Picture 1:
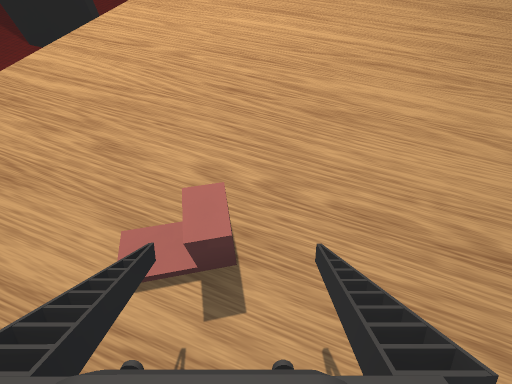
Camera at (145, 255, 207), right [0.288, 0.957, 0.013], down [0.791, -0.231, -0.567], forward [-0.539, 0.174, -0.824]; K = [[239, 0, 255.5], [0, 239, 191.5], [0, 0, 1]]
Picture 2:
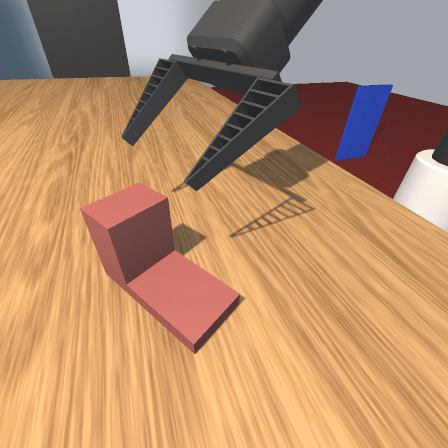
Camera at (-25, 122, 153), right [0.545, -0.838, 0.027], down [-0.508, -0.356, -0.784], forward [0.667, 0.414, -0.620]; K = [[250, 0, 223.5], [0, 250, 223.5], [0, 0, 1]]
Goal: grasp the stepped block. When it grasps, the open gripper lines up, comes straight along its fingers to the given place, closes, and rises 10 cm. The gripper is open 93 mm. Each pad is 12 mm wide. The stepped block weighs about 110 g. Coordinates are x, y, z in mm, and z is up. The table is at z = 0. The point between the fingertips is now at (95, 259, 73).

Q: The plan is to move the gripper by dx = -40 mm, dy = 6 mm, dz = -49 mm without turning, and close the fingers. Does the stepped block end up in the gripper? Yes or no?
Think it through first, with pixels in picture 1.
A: Open fingertips: (178, 226) and (289, 227)
Their height above the table: 24 mm
Way in: clear.
The fingers overlap it by 44 mm from their tips.
Width at the pads: 34 mm
Once gripped, the pads press on it head-on.
Weight: about 110 g
Center of mass: (195, 236)
The pads can hold that.
Answer: Yes
